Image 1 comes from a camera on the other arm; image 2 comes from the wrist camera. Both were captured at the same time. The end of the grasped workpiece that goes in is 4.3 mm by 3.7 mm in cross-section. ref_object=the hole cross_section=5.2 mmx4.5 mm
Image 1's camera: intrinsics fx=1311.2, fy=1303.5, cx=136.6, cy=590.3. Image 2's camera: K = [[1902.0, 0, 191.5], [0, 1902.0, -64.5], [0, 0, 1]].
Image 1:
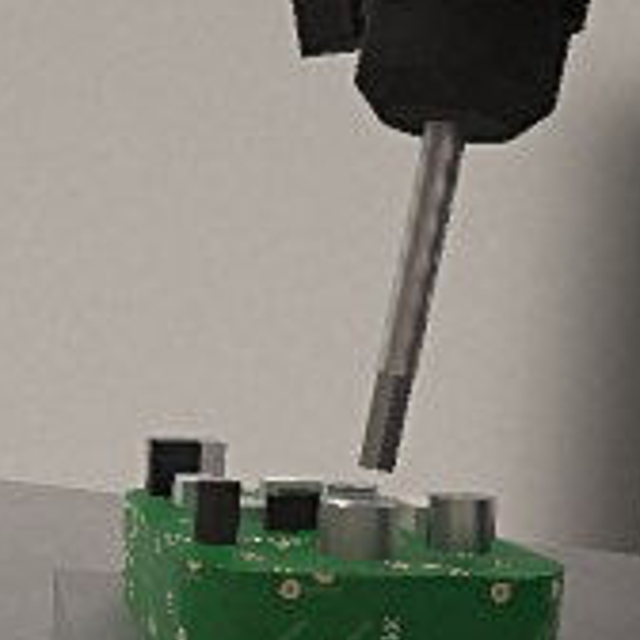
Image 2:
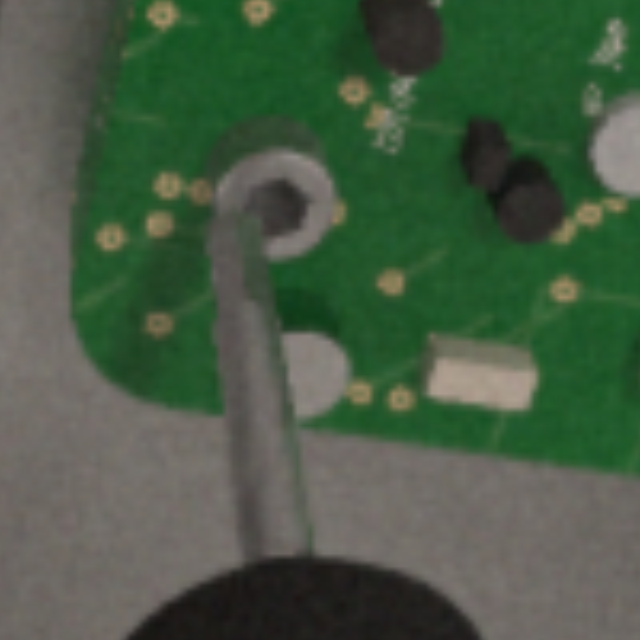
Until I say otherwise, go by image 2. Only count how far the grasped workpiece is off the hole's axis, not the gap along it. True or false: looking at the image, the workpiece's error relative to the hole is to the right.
False
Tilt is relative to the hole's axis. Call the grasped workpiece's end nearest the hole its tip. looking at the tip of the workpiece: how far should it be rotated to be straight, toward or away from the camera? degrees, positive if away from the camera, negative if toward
+8°
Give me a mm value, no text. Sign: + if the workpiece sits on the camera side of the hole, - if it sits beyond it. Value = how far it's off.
0.9
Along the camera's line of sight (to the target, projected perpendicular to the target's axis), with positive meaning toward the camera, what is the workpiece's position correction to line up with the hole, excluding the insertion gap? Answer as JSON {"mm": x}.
{"mm": -0.9}
